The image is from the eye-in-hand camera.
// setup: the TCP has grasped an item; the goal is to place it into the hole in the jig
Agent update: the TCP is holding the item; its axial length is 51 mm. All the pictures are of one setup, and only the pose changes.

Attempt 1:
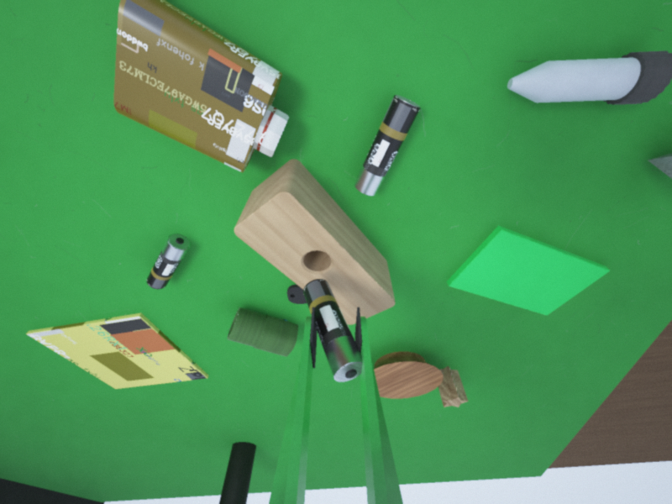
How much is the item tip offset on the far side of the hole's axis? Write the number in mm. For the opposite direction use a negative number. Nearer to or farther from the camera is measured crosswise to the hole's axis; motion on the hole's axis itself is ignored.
5
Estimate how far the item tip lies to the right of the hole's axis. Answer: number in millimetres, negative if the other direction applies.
0
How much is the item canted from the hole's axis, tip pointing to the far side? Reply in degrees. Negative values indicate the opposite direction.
3
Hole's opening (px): [317, 262]
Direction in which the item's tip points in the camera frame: [-0.33, -0.60, 0.73]

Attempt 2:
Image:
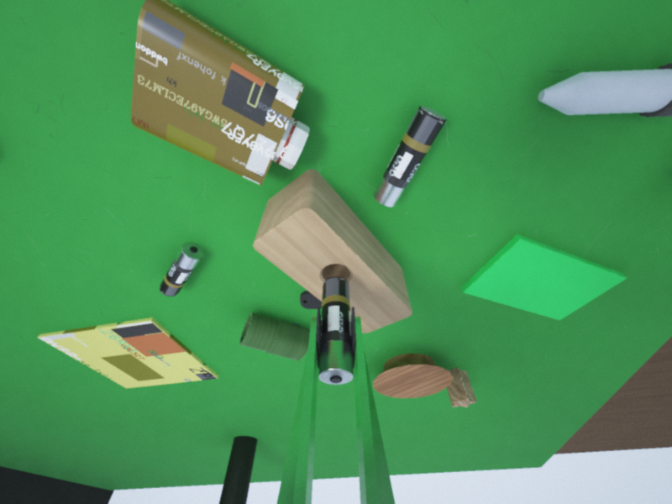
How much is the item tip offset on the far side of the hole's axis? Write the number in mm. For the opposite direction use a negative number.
0
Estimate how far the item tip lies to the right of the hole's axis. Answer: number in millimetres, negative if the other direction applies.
0
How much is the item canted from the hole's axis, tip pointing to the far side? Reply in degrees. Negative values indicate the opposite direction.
0
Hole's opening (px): [335, 275]
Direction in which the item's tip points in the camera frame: [0.00, -0.67, 0.74]

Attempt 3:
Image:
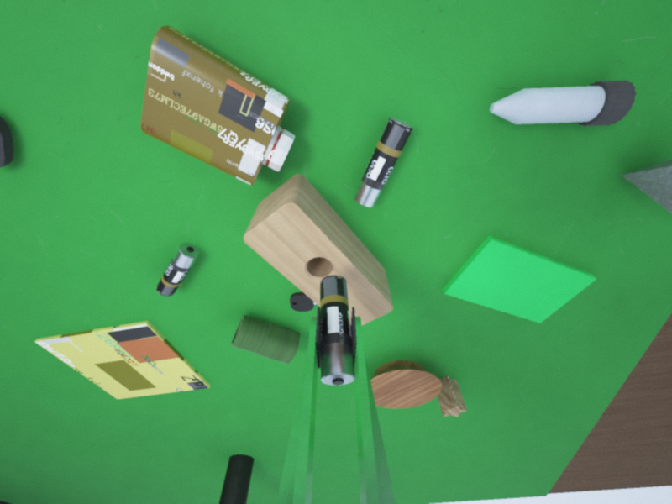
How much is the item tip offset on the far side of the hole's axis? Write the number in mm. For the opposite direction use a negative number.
-8
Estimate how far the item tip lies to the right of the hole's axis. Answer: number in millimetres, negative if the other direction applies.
8
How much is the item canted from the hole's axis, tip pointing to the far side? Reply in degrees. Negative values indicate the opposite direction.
-10
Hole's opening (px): [319, 268]
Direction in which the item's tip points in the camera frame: [-0.05, -0.73, 0.69]

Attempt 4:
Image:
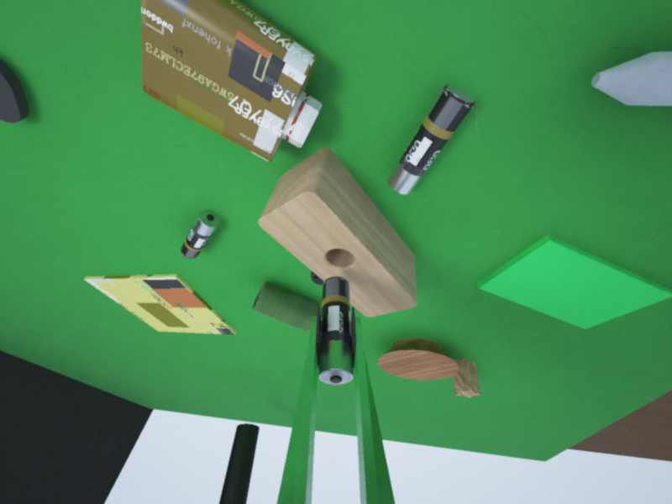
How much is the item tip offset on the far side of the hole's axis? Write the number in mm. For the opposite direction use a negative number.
6
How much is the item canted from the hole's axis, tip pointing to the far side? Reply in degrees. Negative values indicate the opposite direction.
7
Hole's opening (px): [339, 259]
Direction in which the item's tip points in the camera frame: [0.00, -0.67, 0.74]

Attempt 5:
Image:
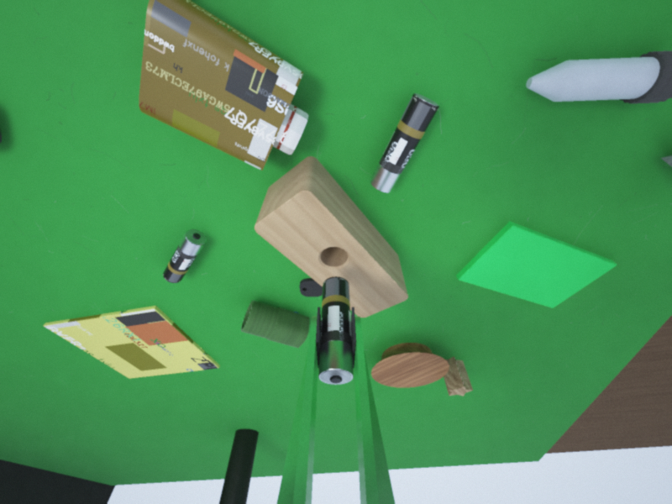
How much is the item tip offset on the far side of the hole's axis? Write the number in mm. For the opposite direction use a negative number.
3
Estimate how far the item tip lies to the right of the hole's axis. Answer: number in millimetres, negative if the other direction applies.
1
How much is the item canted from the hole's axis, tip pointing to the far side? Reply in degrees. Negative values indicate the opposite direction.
0
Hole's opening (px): [334, 258]
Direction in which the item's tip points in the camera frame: [0.00, -0.67, 0.74]

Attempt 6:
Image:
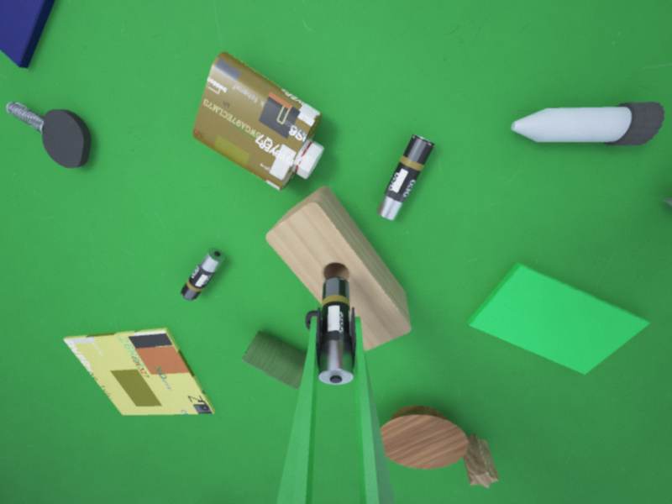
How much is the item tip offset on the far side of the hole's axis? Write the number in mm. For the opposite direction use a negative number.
-5
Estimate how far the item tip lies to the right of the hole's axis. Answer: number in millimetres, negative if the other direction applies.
1
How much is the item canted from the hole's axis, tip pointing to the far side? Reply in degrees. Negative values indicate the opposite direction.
-14
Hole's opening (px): [336, 275]
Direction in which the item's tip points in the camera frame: [0.00, -0.67, 0.74]

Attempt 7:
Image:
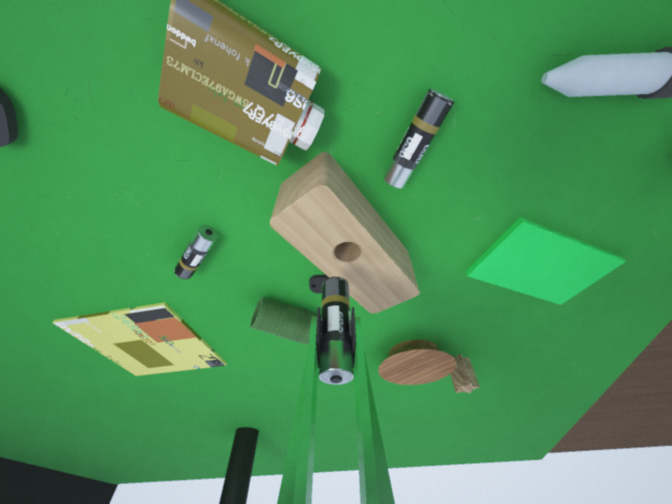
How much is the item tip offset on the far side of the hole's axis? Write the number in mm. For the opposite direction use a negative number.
4
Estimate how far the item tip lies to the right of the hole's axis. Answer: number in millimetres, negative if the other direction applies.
-7
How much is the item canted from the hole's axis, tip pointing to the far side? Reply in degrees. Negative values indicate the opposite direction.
0
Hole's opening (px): [347, 253]
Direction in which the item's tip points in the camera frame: [-0.01, -0.67, 0.74]
